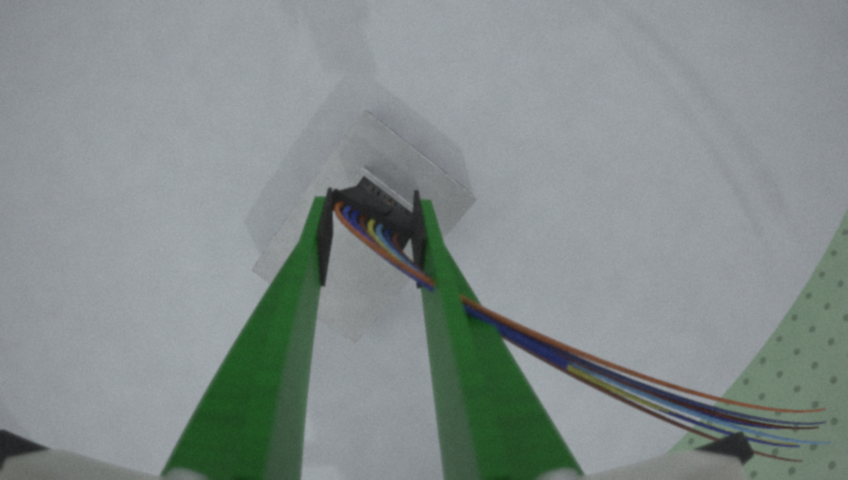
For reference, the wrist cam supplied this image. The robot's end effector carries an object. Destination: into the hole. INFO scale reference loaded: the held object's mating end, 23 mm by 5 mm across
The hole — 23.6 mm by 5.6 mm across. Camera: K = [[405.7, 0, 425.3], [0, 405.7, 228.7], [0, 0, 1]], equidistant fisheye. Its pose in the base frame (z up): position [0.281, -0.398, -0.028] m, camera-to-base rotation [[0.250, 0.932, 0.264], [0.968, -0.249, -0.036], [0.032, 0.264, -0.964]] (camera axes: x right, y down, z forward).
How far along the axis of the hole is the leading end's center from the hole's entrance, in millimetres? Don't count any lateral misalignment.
Unclear when looking along the axis: roughly 4 to 20 mm. A look from the side would settle it.

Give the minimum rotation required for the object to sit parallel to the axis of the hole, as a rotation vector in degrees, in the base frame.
[-5, 7, 0]

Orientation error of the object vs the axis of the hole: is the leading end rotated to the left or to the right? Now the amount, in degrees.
right, 7 degrees

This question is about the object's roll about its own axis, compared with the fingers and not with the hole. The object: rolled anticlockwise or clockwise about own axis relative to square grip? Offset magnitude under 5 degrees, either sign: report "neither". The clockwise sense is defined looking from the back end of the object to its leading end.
clockwise
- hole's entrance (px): (385, 202)
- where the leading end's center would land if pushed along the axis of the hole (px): (385, 202)
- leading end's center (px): (383, 209)

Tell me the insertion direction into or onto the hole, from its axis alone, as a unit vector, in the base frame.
[0.00, 0.00, -1.00]

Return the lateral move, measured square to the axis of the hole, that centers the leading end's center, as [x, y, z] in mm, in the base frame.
[0.0, 0.0, 0.0]

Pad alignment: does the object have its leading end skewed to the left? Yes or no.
no

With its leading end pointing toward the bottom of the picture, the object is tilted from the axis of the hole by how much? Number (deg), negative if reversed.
6

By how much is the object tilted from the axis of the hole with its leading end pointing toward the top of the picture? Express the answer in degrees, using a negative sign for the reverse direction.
-6

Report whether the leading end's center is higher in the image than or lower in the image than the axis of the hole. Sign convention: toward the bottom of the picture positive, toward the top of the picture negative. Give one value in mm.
0.0
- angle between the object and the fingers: 26 degrees

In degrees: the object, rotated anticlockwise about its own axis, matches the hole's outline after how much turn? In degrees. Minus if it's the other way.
-10

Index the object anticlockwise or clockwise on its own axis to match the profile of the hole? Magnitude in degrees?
clockwise, 10 degrees
